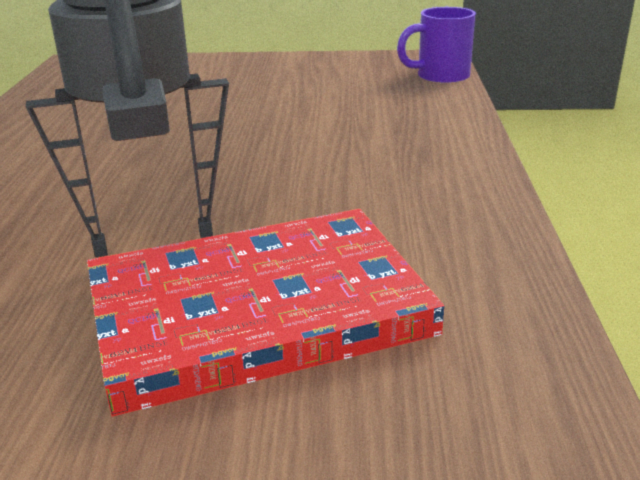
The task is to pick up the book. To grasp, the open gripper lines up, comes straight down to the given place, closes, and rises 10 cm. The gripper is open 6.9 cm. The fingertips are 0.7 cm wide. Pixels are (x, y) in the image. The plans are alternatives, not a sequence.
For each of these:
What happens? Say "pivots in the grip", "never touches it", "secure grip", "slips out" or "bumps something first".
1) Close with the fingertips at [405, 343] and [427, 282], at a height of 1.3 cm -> slips out
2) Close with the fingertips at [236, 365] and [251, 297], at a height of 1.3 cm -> bumps something first
